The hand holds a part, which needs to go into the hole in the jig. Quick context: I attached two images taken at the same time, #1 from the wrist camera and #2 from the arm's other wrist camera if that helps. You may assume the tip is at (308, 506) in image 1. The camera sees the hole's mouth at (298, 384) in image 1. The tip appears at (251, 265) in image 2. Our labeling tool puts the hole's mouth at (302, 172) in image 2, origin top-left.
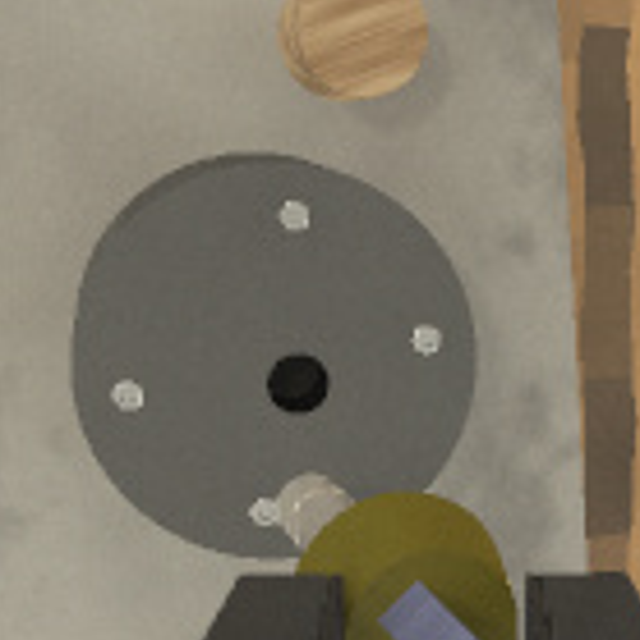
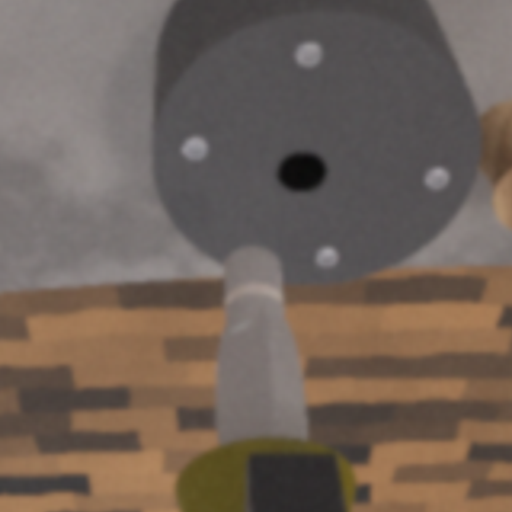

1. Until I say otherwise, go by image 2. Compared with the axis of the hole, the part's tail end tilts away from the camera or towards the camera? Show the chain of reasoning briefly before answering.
Tip at (251, 265)
30 mm back along its center line: (261, 417)
If it were straight, that would be at (262, 402)
The difference has a component of 16.2 px away from the camera
At about 4.85 px/mm, that's 16.2 / 4.85 = 3.3 mm
Its tail end leans asin(3.3 / 30) = 6° that way, so its tip points towards the camera
Final answer: Away
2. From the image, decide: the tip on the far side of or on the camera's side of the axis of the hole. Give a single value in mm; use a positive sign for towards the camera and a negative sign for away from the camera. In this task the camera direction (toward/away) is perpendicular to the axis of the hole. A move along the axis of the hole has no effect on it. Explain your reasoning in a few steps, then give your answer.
Image 2: tip at (251, 265), hole at (302, 172)
Image 1: tip at (308, 506), hole at (298, 384)
Let g be the gap along the axis, d the offset away from image 2's camera, and s the offset to the right in image 2
s ≈ -10.4 mm
In image 2 it looks 13.5 mm out along the axis: 0.57 g + 0.82 d + 0.04 s = 13.5
In image 1 it looks -7.7 mm across the axis (right is positive): 0.93 d + 0.37 s = -7.7
Solving: g = 30.4 mm, d = -4.1 mm
Final answer: 4.1
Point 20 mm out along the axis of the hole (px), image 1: (315, 409)
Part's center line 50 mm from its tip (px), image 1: (421, 623)
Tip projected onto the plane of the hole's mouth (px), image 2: (242, 160)
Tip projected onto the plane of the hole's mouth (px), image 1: (284, 455)
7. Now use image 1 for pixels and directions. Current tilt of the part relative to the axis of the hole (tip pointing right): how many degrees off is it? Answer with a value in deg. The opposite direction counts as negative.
-6
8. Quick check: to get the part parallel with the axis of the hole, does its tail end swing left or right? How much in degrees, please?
Left, 6 deg
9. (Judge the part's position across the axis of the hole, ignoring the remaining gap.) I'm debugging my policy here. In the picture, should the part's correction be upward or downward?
Upward
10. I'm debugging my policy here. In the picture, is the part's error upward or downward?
Downward
